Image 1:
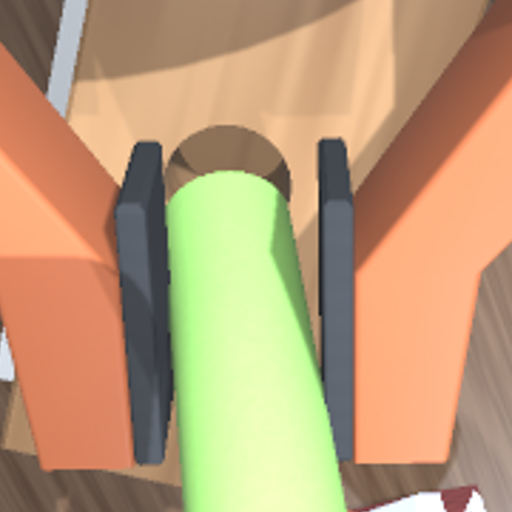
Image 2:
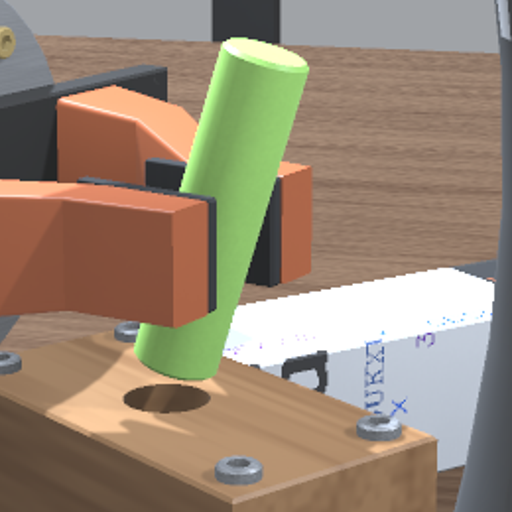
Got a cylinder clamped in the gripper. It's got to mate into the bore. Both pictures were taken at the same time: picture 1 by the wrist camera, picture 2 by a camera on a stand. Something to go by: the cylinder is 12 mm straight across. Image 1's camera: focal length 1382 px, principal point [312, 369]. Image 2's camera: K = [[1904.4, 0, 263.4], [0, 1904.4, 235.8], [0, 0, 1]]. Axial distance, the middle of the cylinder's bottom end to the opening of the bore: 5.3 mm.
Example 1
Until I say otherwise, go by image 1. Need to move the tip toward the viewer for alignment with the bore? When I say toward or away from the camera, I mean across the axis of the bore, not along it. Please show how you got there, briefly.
Image 1: tip at [226, 220], bore at [227, 186]
Image 2: tip at [174, 363], bore at [166, 398]
Let g be the gap along the axis, d the offset away from image 1's camera, and s the offset to the right in image 1
s ≈ 0.2 mm
In image 1 it looks 3.1 mm out along the axis: 0.35 g + 0.94 d = 3.1
In image 2 it looks 4.7 mm out along the axis: 0.94 g - 0.23 d + 0.24 s = 4.7
Solving: g = 5.3 mm, d = 1.3 mm
So: yes

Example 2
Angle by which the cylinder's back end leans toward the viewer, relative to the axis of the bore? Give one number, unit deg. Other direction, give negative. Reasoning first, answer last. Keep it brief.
If it were straight, the cylinder would be seen about 22° from end-on
It's seen about 37° from end-on
Its back end leans 37 - 22 = 15° away from the viewer, so its tip points toward the viewer
So: -15

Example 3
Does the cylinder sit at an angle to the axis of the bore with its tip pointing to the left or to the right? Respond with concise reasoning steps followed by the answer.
Tip at [226, 220]
30 mm back along its center line: [257, 454]
If it were straight, that would be at [211, 371]
The difference has a component of 55.4 px to the right
At about 13.3 px/mm, that's 55.4 / 13.3 = 4.2 mm
Its back end leans asin(4.2 / 30) = 8° that way, so its tip points to the left
So: left

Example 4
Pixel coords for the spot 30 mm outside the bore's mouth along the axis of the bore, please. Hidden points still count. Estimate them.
[213, 323]

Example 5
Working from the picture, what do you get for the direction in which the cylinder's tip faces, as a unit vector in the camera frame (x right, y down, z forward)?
[-0.13, -0.68, 0.72]

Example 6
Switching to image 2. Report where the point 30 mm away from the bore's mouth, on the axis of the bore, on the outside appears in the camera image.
[164, 188]

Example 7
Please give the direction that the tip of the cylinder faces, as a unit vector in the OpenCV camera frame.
[-0.28, 0.91, 0.30]

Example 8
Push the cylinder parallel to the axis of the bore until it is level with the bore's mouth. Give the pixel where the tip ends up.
[174, 400]

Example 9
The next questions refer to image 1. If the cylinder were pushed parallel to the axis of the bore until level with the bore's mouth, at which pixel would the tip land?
[228, 200]

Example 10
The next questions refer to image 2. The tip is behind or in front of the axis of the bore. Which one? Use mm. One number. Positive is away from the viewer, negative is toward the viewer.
-0.8

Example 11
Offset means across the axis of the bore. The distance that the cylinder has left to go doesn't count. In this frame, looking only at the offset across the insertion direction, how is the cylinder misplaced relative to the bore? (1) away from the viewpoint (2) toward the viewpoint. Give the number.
2
